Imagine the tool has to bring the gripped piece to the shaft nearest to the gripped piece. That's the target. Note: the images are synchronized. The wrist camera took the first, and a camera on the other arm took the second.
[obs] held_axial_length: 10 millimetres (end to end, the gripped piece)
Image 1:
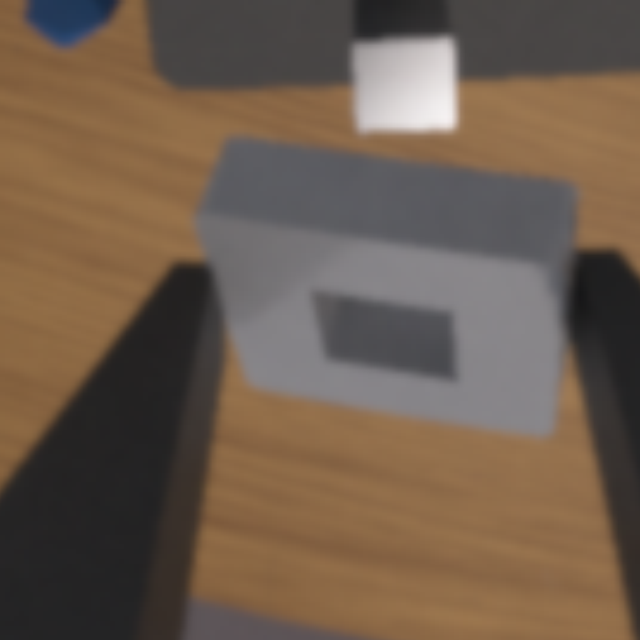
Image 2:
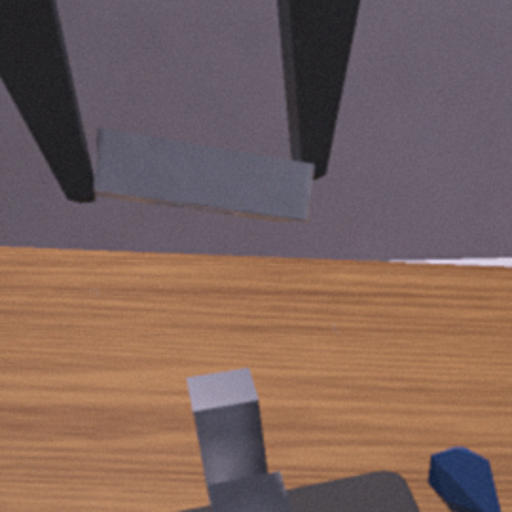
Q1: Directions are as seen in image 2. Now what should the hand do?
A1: Swing the gripped piece's rear end 14° left and 24° towards the camera, pivoting on its leading end. Move the gripped piece 0.6 mm left and 1.6 mm towards the camera. Then slide it straight on.
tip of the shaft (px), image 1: [404, 85]
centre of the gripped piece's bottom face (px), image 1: [407, 258]
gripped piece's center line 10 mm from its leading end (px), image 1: [386, 334]
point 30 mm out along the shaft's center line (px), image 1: [410, 196]
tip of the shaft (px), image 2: [222, 388]
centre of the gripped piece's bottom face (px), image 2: [196, 208]
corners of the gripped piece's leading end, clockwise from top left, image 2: [93, 190], [310, 222], [276, 222], [94, 195]
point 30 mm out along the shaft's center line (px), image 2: [202, 263]
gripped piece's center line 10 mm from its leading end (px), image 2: [201, 155]
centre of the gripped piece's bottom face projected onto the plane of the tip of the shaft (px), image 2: [224, 384]
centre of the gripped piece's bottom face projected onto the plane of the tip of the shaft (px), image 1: [399, 95]
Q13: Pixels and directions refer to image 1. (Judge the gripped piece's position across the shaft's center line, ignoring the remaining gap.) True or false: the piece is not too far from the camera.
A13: False
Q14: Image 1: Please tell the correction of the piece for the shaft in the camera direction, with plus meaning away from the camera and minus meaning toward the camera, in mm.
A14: -1.5 mm
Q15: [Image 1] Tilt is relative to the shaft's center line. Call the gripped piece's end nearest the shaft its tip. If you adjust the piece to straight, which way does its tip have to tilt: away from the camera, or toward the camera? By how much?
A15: Away from the camera, 23 degrees
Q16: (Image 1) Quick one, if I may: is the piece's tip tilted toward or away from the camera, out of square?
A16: Toward
